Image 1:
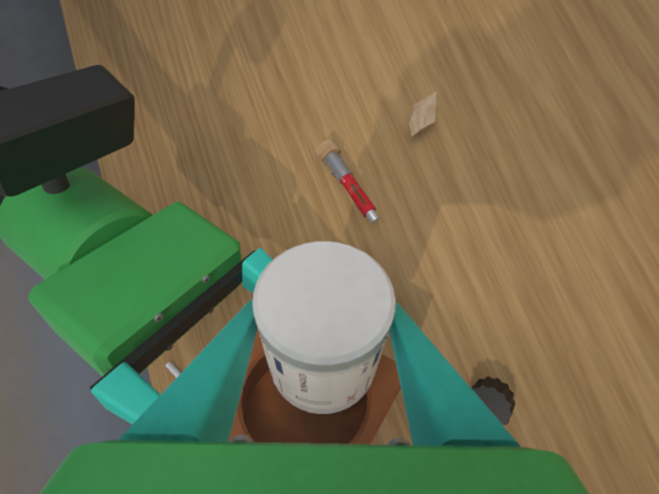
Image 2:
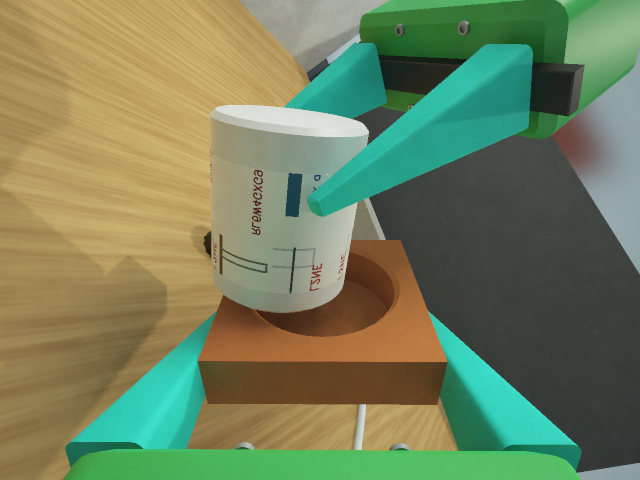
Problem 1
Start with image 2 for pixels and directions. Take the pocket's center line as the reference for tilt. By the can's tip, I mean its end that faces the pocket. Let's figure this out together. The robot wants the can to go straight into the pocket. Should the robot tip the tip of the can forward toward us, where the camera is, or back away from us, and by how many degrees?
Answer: Back away from us, 4 degrees.

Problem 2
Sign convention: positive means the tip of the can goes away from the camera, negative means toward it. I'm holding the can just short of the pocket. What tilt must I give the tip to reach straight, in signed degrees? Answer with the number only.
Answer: 4

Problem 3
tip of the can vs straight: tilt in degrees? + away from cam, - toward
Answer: -4°

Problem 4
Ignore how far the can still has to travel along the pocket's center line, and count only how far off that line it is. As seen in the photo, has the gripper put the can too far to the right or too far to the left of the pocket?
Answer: It has put it too far to the left.

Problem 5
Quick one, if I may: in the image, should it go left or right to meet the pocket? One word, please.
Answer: right

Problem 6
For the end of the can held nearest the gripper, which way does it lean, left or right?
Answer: right

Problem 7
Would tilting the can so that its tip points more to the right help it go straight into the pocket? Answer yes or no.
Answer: yes

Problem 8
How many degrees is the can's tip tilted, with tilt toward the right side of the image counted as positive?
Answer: -7°
